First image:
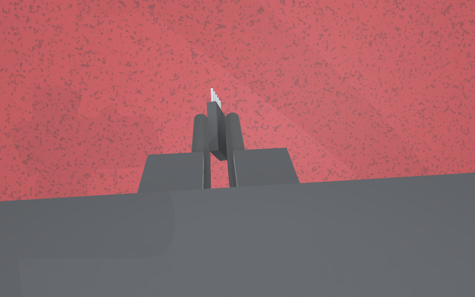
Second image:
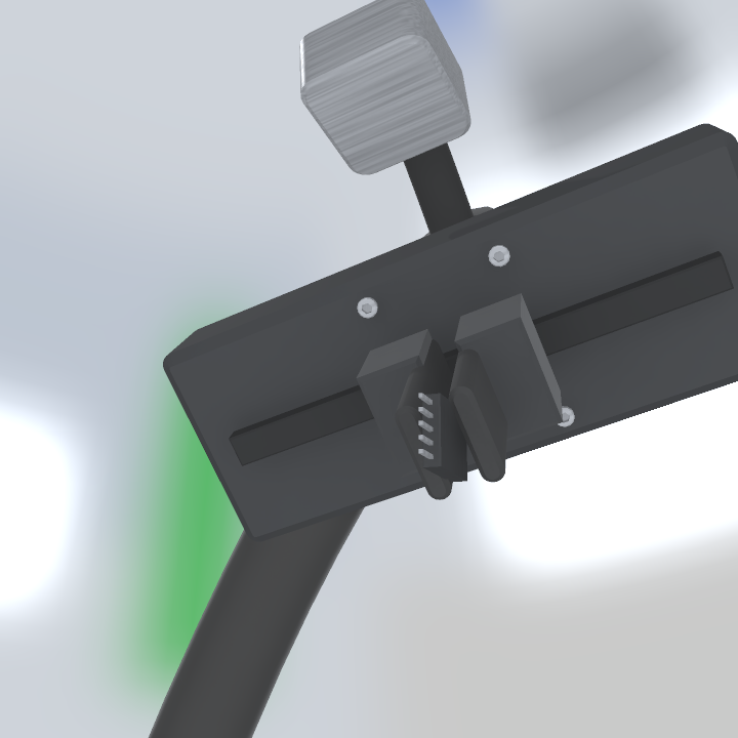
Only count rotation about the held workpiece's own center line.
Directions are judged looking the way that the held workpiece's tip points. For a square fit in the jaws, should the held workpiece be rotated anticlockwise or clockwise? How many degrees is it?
15.4 degrees clockwise
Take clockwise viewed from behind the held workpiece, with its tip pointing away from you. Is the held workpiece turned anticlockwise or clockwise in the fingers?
anticlockwise
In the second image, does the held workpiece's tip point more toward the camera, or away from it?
toward
